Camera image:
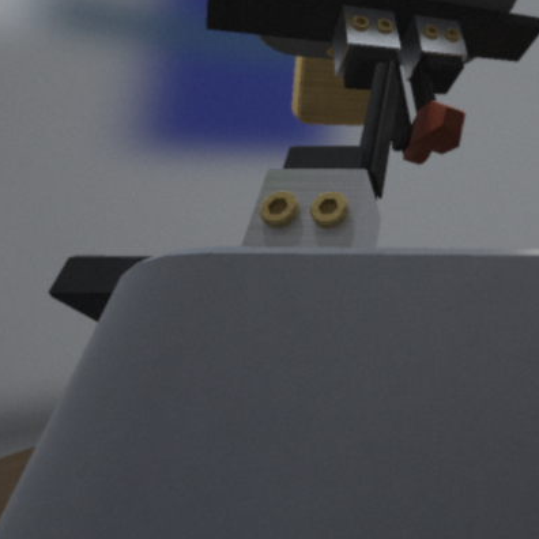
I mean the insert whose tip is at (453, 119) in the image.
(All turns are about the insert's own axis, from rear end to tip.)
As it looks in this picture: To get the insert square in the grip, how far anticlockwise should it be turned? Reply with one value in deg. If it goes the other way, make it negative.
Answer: +17
